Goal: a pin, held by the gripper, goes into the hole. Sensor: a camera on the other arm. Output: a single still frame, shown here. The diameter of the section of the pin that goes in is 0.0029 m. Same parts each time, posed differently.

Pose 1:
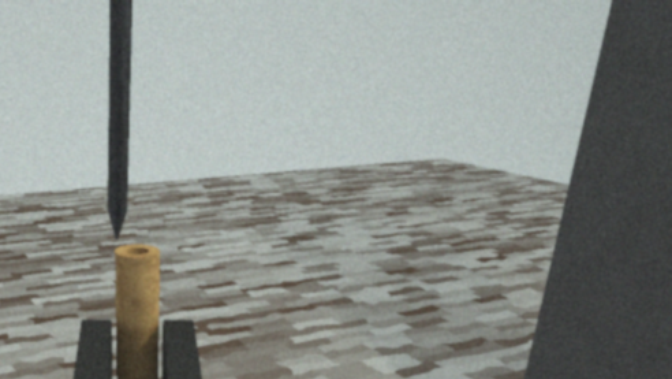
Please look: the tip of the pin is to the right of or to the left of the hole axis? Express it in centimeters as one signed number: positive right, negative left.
-0.3

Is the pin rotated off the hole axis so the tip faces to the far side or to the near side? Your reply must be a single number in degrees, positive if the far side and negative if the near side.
3

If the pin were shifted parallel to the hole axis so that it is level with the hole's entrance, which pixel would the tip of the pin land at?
(117, 253)

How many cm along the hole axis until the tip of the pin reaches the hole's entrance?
0.2 cm

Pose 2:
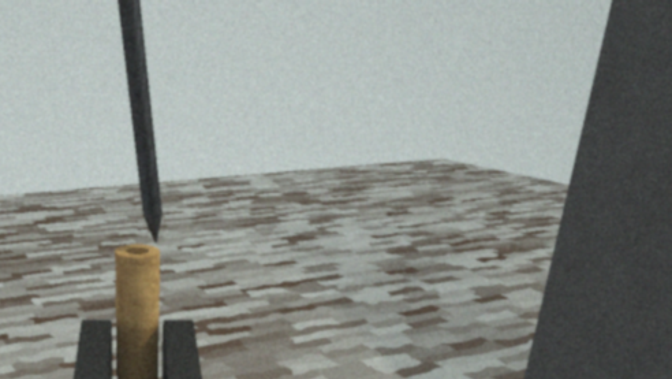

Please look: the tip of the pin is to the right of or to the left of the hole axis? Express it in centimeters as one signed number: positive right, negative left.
0.3

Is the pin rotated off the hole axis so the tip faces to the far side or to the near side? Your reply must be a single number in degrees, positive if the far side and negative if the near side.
4

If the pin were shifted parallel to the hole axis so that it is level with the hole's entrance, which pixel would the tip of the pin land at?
(155, 248)

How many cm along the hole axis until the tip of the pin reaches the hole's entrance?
0.1 cm

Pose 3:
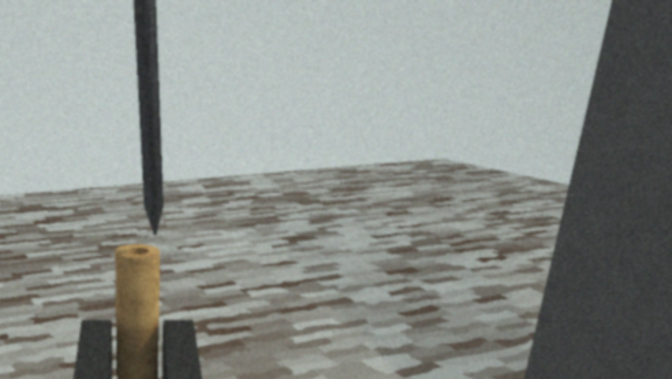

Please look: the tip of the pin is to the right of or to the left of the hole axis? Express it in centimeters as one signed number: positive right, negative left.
0.3

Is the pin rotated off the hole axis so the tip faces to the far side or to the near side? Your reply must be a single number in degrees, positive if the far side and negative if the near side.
6

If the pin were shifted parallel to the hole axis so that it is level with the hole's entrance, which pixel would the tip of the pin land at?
(154, 251)

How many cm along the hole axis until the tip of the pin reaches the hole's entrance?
0.3 cm

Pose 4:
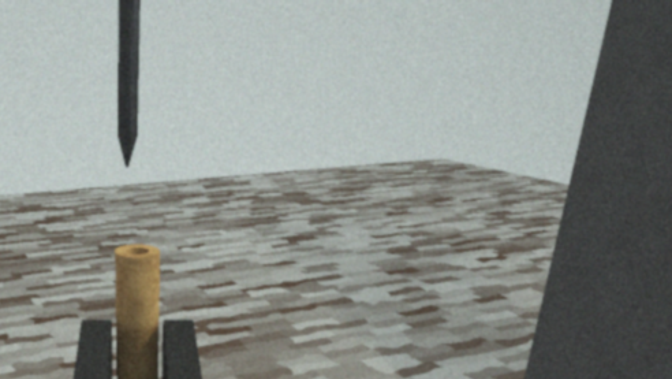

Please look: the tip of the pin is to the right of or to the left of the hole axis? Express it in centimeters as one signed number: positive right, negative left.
-0.2

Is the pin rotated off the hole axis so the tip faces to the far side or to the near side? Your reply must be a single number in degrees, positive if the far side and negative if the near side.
-2

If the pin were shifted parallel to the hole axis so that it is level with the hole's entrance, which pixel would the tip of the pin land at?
(127, 247)

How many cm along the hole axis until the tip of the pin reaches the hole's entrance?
1.2 cm

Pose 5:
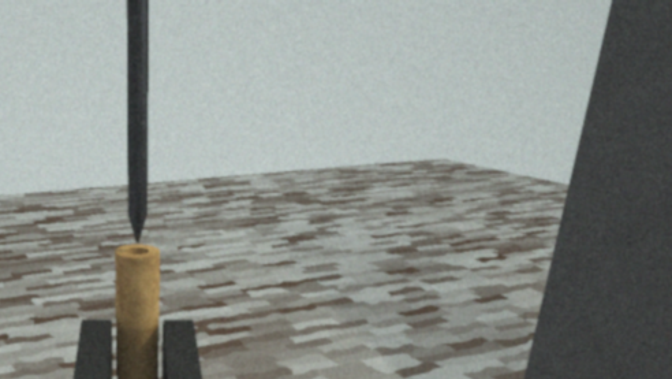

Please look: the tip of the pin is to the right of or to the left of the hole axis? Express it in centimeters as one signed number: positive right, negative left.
0.0

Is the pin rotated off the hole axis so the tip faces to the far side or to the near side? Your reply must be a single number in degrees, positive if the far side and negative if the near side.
0

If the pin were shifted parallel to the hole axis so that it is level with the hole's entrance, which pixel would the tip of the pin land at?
(137, 250)

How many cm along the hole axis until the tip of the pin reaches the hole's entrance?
0.1 cm

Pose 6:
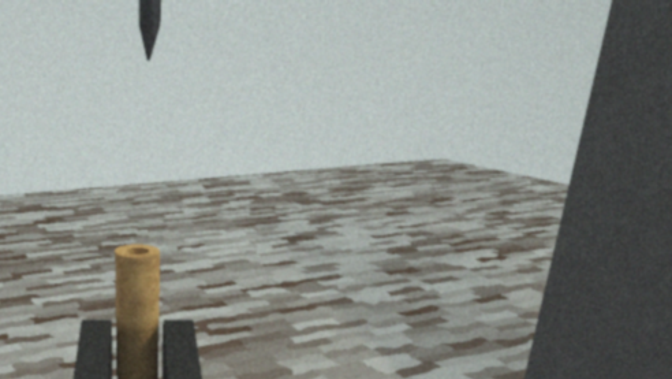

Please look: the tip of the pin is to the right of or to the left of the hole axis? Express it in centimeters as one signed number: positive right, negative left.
0.1

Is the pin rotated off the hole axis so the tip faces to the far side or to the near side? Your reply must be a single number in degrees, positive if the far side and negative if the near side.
-2

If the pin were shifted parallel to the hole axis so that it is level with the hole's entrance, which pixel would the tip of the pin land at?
(147, 252)

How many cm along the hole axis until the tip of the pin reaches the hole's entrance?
2.6 cm

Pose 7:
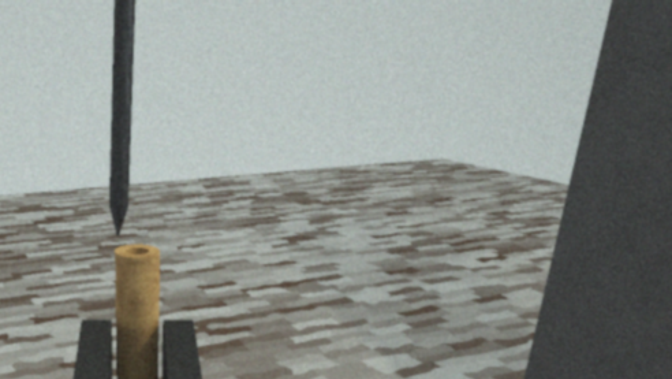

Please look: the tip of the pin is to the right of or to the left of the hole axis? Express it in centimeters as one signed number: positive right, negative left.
-0.3

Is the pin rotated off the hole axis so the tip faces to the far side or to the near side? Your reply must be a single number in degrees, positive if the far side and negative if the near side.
-4

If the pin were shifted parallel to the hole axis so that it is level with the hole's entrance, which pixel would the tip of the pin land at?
(118, 246)

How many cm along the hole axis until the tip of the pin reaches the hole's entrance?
0.2 cm

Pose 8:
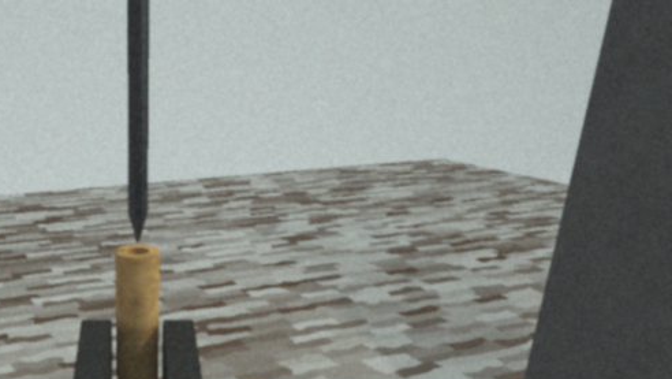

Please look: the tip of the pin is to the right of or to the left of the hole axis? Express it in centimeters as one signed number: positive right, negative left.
0.0

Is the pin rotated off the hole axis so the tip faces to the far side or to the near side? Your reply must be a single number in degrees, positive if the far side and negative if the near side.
0

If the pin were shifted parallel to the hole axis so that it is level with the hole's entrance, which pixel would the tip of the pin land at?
(137, 250)

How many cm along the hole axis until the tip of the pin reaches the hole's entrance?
0.1 cm
